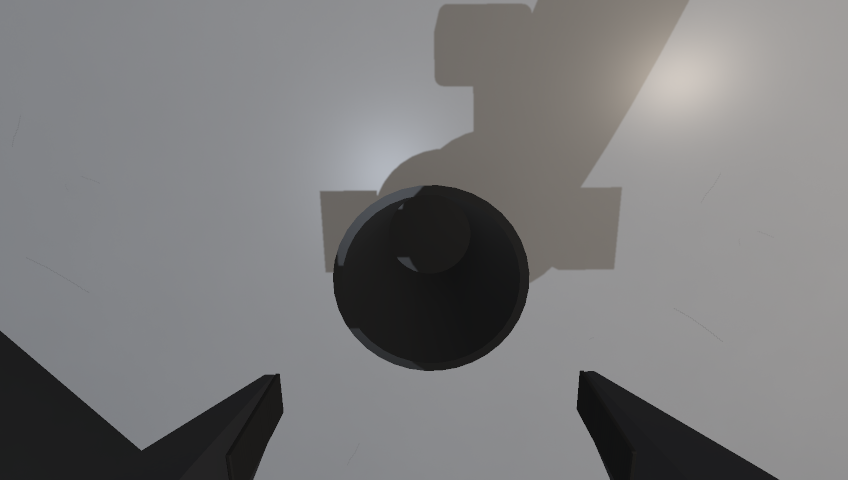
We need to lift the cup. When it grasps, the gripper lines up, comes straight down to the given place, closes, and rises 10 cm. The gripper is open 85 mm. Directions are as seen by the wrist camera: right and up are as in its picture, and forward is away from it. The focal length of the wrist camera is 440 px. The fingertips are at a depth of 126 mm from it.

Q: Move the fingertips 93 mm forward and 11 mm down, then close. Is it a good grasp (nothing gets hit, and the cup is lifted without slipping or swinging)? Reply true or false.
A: false

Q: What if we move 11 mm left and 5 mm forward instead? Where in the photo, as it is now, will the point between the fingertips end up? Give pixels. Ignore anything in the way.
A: (392, 385)

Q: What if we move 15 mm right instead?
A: (482, 391)

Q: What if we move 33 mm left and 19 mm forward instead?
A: (328, 371)

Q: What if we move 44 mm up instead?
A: (429, 236)

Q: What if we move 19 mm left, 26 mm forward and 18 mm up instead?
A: (375, 314)

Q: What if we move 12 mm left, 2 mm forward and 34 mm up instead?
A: (388, 273)

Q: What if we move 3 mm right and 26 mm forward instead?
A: (436, 365)
